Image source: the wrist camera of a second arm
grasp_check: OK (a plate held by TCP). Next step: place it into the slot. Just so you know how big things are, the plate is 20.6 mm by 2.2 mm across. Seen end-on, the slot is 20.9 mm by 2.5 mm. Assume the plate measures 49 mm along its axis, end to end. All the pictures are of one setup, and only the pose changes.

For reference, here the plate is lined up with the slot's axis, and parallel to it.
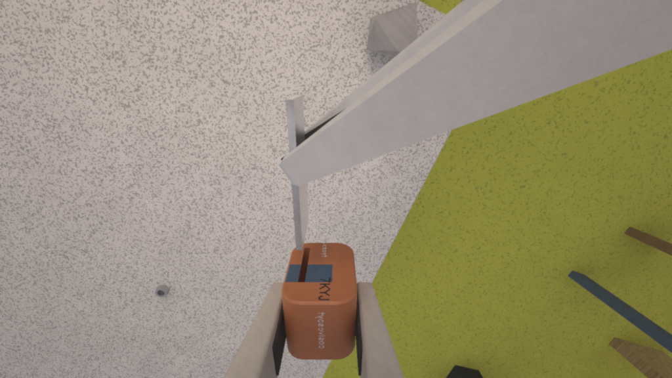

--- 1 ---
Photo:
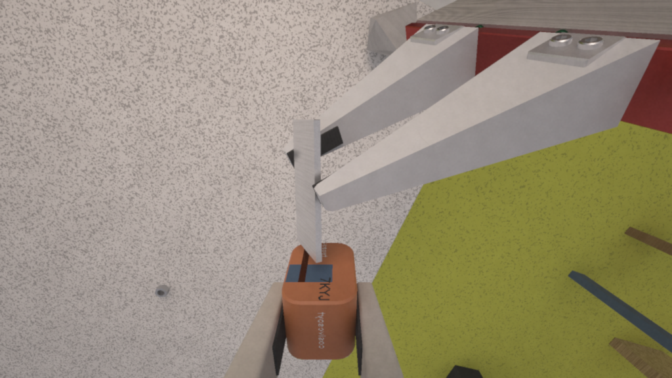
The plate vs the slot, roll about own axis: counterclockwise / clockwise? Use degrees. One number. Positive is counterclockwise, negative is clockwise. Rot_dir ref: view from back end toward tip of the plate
27
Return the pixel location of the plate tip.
(308, 250)
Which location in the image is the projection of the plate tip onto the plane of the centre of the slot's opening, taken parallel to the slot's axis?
(309, 263)

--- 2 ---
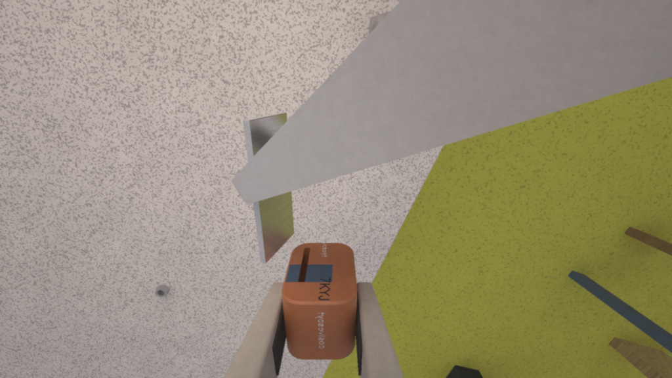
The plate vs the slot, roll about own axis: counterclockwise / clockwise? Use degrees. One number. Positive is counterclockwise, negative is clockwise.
-20
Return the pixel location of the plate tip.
(278, 247)
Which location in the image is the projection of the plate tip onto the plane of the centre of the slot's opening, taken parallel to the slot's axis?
(280, 263)

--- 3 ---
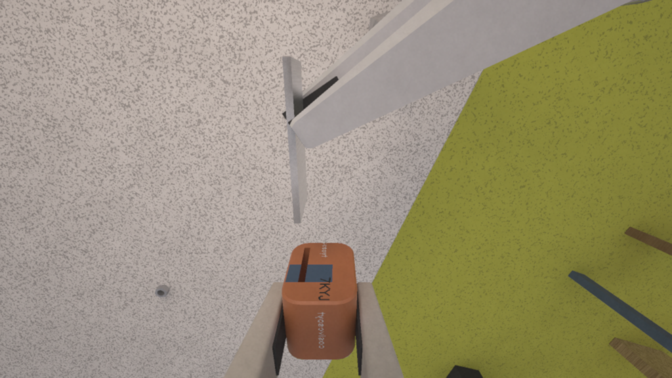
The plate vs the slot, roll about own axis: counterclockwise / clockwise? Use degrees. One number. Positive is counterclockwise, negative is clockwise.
0
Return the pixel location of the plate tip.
(301, 209)
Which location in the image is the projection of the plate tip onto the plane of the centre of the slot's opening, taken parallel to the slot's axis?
(304, 263)

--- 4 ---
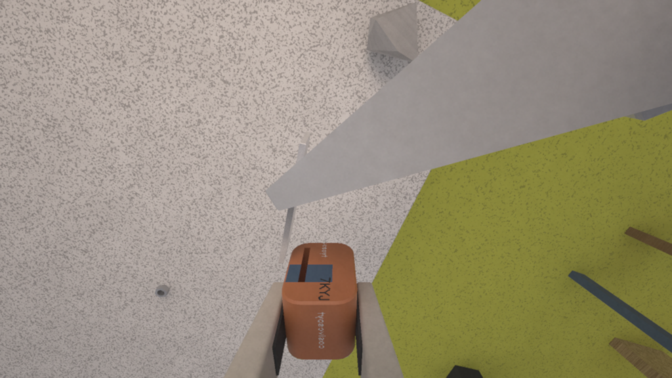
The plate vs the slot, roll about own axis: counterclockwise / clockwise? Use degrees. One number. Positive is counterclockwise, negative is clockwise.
1
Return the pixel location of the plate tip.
(285, 247)
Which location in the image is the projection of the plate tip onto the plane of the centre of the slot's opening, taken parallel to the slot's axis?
(285, 248)

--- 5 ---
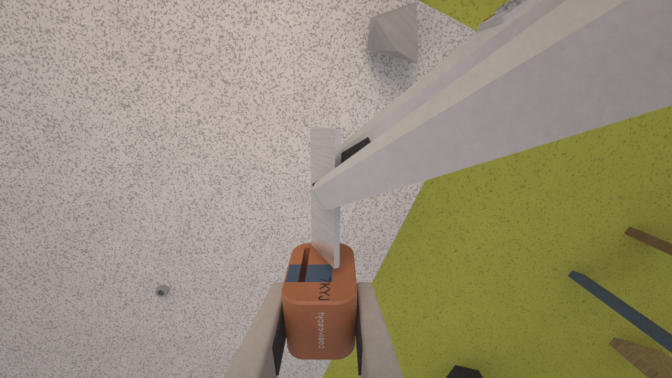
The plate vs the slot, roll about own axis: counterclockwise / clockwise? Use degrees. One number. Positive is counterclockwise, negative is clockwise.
28
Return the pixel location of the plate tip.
(324, 255)
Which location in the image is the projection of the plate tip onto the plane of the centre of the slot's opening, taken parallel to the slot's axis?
(324, 263)

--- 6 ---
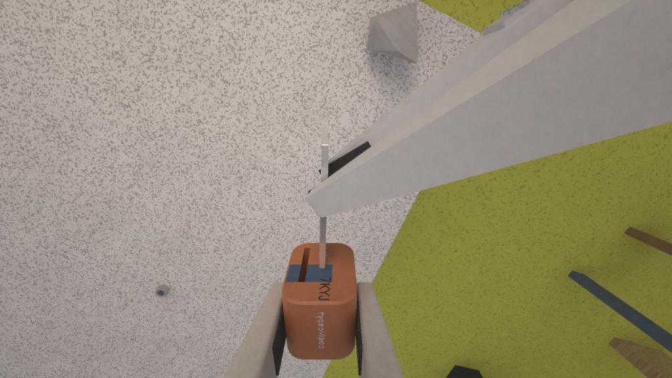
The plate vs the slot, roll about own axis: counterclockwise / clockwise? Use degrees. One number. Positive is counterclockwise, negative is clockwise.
3
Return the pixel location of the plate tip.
(322, 250)
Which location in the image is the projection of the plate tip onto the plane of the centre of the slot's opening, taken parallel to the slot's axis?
(322, 252)
